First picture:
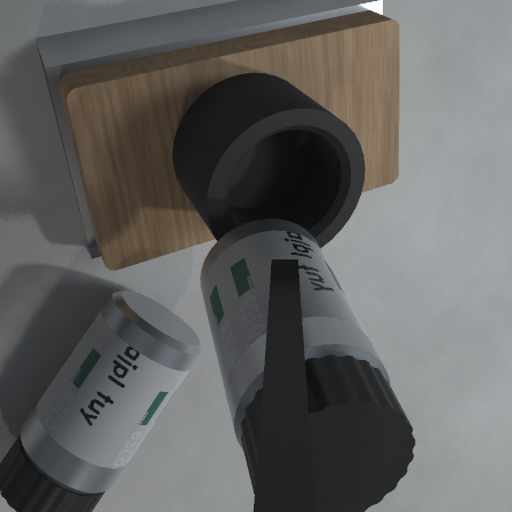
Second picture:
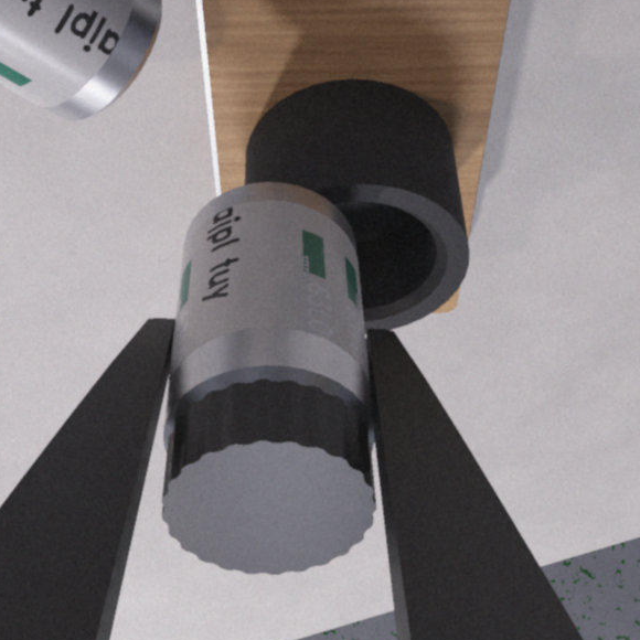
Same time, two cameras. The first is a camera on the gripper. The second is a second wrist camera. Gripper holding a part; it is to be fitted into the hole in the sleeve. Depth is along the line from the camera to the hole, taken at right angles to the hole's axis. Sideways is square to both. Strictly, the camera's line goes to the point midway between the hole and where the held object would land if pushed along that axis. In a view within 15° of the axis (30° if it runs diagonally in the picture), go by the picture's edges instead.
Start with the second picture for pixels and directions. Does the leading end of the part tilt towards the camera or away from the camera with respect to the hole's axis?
away
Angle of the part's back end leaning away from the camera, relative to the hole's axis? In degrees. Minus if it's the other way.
-10
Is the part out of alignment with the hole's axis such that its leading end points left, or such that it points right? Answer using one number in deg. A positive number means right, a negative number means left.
-1
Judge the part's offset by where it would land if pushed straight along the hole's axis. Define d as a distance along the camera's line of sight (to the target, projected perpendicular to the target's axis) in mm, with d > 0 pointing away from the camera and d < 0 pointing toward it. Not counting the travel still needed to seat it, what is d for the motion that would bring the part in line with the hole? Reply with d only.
13.2
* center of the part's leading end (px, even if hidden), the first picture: [260, 268]
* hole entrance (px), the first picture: [289, 190]
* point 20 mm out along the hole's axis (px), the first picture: [323, 226]
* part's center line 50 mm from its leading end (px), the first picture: [314, 409]
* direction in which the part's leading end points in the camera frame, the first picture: [-0.25, -0.40, 0.88]
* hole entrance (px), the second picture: [355, 266]
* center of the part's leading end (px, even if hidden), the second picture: [270, 247]
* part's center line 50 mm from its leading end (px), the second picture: [269, 440]
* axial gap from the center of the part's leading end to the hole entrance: 6.1 mm
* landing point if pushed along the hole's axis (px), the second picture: [270, 224]
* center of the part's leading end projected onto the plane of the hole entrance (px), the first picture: [252, 256]
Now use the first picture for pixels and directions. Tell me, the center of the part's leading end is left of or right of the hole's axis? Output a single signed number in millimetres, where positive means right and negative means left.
-19.6
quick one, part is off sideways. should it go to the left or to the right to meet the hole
to the right
